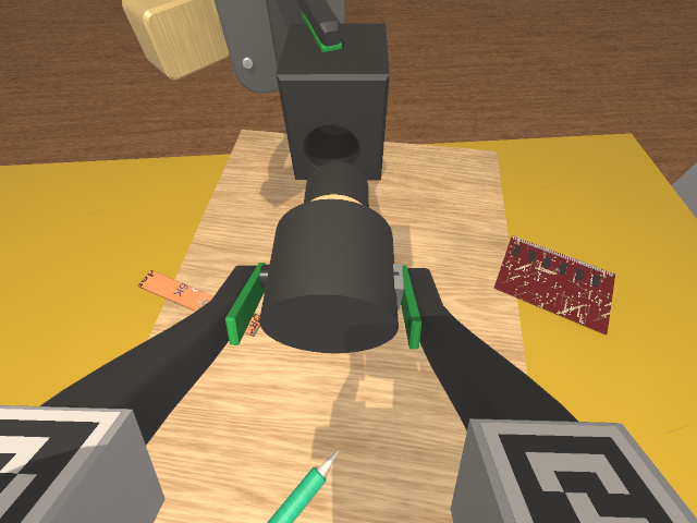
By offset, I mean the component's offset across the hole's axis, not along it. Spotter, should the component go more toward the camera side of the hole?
No

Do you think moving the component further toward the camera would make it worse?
Yes

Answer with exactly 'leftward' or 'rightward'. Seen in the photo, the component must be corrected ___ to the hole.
leftward

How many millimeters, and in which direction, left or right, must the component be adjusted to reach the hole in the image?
2.6 mm, left
